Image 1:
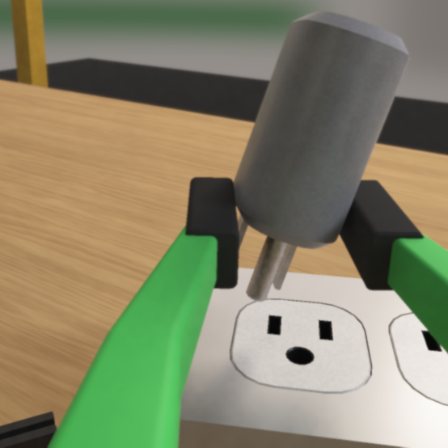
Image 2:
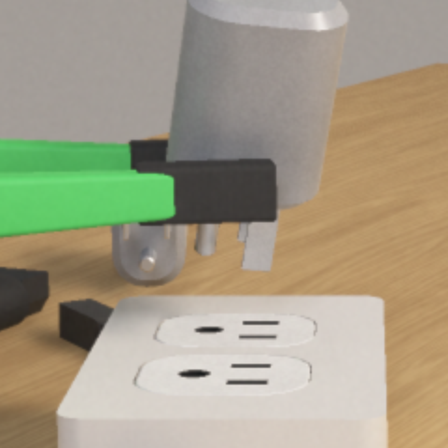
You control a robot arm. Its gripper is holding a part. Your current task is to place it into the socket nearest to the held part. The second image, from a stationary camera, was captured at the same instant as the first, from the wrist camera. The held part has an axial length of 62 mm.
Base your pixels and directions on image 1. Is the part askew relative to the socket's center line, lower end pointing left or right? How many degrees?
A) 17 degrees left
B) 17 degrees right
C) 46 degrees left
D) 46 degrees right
A
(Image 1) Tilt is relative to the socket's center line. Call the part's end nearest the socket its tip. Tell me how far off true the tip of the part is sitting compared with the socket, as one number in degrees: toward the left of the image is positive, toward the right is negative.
17°
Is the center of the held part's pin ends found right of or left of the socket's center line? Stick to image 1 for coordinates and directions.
Left
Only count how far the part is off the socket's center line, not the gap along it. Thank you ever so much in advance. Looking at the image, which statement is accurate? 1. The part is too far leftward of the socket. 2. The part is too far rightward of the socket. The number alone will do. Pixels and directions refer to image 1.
1
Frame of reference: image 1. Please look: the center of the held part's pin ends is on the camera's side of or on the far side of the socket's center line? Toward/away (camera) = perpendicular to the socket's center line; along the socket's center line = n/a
Camera's side
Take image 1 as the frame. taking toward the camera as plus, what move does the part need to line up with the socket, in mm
-1.7 mm
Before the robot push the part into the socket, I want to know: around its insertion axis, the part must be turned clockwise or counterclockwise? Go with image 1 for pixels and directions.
Clockwise
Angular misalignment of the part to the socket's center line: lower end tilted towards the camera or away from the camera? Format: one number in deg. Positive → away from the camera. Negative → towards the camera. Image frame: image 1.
-10
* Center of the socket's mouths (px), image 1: (299, 340)
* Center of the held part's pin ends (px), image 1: (252, 286)
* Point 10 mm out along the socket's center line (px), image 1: (302, 304)
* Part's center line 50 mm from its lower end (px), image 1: (330, 82)
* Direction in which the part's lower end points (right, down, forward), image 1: [-0.33, 0.93, 0.17]
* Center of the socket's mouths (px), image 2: (235, 329)
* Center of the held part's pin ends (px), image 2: (230, 253)
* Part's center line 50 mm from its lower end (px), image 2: (261, 47)
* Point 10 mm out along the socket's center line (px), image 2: (235, 284)
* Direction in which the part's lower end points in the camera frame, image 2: [-0.13, 0.87, 0.47]
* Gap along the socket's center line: 14.5 mm
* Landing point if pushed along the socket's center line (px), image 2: (231, 317)
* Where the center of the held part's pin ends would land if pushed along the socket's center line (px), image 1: (250, 339)
